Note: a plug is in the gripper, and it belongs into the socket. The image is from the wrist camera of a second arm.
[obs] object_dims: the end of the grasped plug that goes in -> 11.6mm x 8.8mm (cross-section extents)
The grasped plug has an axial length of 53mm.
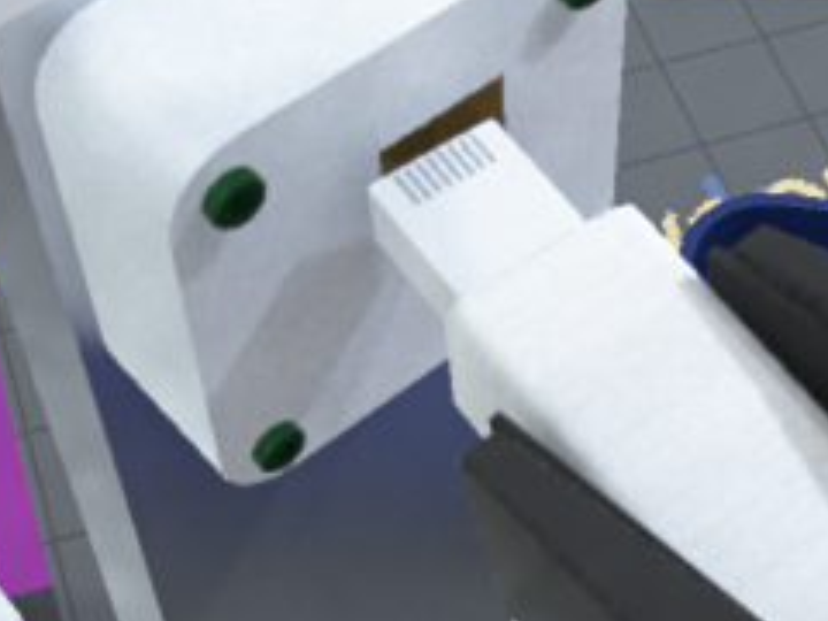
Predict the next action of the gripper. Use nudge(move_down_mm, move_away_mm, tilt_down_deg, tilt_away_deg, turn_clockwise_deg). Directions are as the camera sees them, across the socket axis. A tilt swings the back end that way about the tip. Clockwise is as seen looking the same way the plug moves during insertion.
nudge(-2.6, 2.2, -5, 3, 2)
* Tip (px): (431, 177)
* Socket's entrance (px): (444, 143)
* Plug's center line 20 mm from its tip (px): (579, 347)
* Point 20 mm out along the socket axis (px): (611, 295)
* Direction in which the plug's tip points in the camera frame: [-0.59, -0.67, 0.45]
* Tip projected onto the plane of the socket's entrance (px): (410, 157)
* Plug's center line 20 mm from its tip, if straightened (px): (602, 334)
